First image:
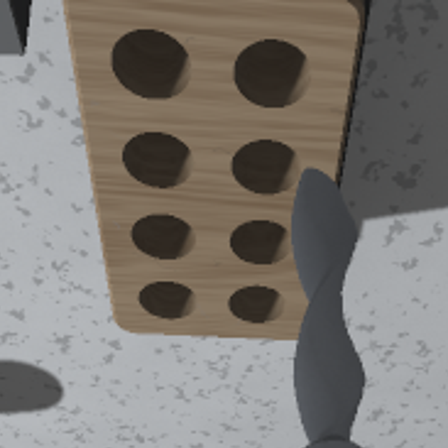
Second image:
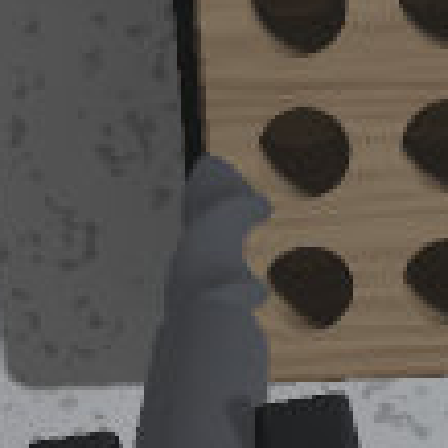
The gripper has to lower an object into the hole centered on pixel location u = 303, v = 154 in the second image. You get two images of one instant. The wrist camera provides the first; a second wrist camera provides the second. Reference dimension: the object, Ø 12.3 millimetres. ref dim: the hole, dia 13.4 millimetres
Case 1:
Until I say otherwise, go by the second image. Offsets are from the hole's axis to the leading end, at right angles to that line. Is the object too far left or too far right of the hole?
left

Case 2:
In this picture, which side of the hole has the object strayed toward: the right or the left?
It has strayed toward the left.

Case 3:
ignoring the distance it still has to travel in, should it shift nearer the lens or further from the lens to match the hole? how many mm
nearer the lens, 3 mm

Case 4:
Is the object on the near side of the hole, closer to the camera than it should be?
No
